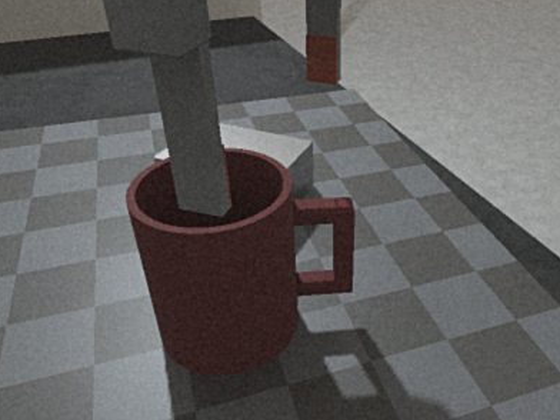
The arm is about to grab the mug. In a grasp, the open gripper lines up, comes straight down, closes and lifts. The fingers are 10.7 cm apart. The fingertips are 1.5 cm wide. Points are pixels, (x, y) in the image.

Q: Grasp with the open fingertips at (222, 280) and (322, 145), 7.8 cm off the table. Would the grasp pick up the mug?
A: No.
